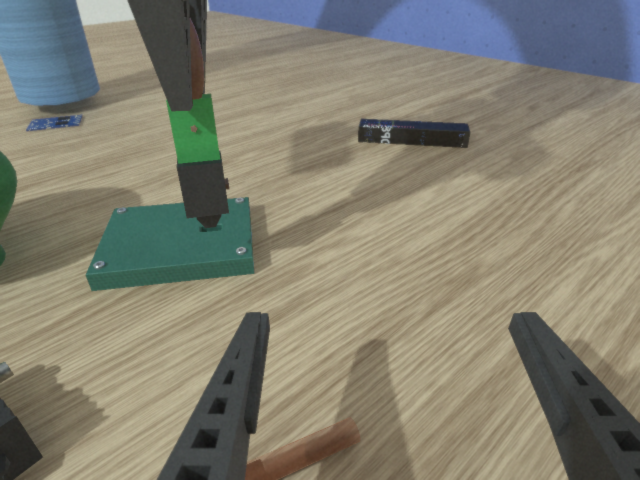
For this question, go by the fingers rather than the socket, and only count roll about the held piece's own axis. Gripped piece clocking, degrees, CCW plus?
+14°
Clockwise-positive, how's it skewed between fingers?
-14°
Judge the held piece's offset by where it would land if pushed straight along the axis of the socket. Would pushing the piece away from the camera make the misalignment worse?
No
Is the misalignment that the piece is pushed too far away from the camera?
No
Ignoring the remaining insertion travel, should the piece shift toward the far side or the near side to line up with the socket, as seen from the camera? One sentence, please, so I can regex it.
It should shift toward the far side.
